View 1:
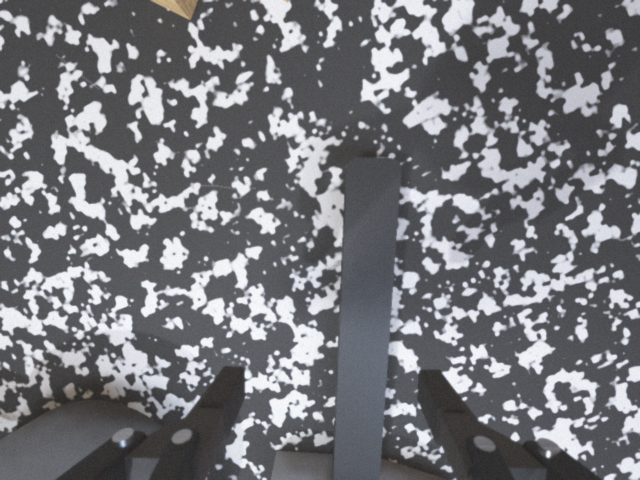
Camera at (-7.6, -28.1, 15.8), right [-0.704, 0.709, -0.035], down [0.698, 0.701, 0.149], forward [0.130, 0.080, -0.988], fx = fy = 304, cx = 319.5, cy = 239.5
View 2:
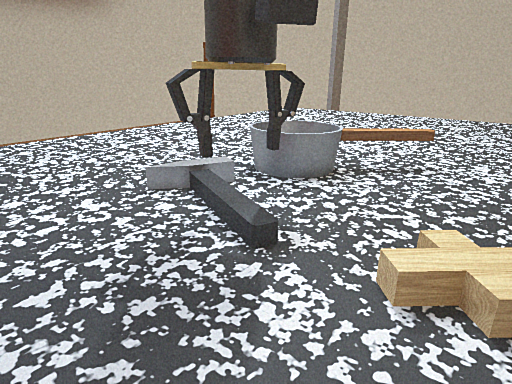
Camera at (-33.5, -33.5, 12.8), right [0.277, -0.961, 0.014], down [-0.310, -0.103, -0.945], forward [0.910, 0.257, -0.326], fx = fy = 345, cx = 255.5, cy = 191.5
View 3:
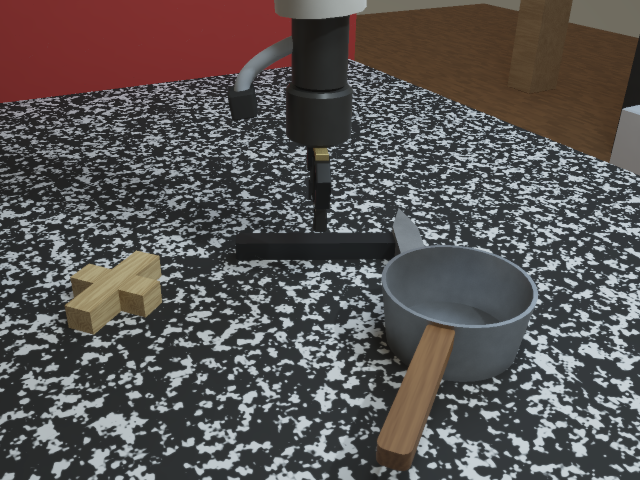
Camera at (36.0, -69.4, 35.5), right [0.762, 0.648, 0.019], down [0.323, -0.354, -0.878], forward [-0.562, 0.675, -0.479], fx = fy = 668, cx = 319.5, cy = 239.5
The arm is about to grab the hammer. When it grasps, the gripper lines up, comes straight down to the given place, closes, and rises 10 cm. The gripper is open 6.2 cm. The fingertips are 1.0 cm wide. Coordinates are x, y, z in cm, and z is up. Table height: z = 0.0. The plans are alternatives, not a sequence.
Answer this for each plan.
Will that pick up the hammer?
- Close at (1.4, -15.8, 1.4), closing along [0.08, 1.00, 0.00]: No.
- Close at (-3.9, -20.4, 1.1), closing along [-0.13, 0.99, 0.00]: No.
